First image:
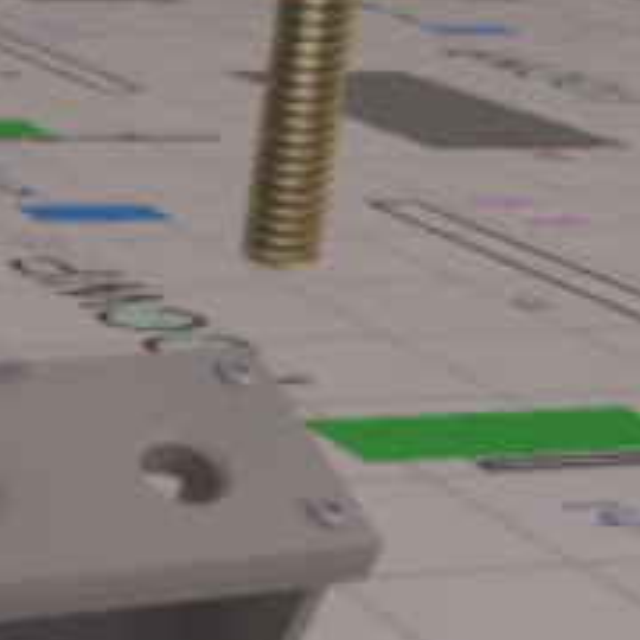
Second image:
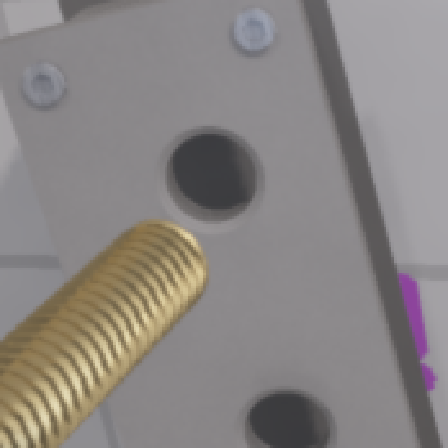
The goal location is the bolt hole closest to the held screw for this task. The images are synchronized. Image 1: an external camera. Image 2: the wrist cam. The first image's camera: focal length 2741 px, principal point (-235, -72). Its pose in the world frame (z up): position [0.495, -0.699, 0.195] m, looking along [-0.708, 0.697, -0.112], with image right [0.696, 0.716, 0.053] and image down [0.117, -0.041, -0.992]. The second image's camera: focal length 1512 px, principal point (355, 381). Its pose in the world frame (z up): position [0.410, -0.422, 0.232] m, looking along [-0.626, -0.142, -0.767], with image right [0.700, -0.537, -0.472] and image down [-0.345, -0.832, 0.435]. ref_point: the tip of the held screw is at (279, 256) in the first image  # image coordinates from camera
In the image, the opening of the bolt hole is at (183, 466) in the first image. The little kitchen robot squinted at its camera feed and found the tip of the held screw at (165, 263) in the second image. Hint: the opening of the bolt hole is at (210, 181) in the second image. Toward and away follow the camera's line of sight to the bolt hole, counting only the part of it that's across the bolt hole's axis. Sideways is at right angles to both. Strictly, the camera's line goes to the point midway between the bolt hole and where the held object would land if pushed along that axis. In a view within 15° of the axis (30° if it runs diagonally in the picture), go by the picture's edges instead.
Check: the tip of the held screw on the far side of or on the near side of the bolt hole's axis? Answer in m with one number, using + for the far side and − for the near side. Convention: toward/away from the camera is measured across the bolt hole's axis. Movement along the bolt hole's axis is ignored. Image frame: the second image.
-0.0007

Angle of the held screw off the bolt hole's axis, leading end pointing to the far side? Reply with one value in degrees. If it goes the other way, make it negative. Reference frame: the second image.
-13

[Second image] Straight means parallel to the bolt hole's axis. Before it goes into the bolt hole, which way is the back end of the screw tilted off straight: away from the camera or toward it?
The back end is tilted 13° away from the camera.

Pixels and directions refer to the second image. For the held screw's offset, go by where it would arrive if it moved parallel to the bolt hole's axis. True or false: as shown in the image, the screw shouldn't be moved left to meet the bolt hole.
True

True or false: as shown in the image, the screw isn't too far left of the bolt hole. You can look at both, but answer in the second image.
False

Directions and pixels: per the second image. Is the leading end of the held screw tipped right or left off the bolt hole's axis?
right
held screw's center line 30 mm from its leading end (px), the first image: (313, 22)
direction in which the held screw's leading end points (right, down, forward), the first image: [-0.08, 0.96, 0.28]
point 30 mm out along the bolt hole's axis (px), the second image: (175, 255)
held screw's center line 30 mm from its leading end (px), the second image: (14, 408)
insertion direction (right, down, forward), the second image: [0.03, -0.38, 0.93]
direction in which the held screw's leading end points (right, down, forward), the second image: [0.31, -0.46, 0.83]
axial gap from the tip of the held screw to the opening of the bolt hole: 0.0354 m
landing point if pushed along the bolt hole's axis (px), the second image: (207, 173)
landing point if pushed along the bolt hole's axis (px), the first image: (189, 466)

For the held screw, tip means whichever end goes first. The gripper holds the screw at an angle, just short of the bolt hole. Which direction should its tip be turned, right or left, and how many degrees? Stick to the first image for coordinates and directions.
Left, 13 degrees

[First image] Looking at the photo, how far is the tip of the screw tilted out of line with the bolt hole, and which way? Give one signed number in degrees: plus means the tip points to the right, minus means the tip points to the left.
13°
